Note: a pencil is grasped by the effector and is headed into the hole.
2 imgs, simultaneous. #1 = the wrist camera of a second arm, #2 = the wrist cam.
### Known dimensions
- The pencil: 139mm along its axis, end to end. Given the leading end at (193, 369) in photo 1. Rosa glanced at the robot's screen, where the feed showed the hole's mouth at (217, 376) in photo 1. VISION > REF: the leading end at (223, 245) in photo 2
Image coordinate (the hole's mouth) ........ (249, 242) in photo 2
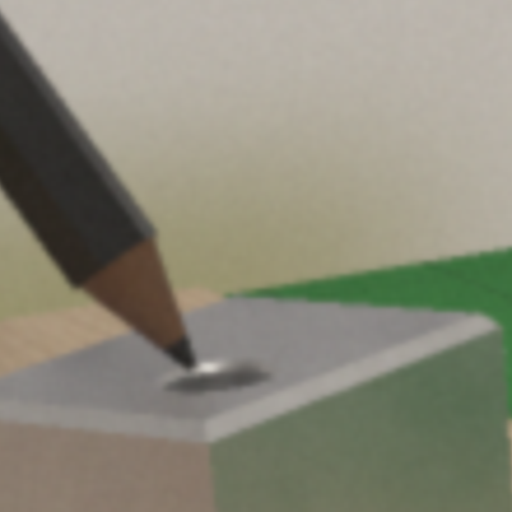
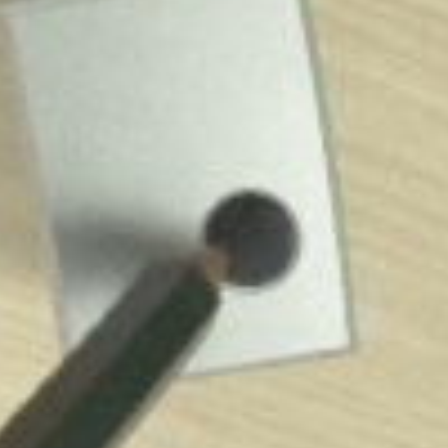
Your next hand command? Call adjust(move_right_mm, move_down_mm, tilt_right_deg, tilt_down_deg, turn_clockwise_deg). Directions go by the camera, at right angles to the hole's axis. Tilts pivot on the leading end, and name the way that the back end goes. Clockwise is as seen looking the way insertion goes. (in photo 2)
adjust(3.3, -0.7, 26, -18, 0)
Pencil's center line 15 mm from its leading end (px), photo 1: (106, 247)
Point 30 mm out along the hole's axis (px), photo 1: (184, 79)
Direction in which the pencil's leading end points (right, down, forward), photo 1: [0.58, 0.81, 0.07]
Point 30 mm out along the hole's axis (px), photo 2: (291, 313)
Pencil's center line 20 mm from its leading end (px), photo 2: (156, 327)
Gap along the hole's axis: 0.4 mm
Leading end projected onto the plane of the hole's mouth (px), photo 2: (222, 244)
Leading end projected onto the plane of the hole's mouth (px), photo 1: (193, 373)
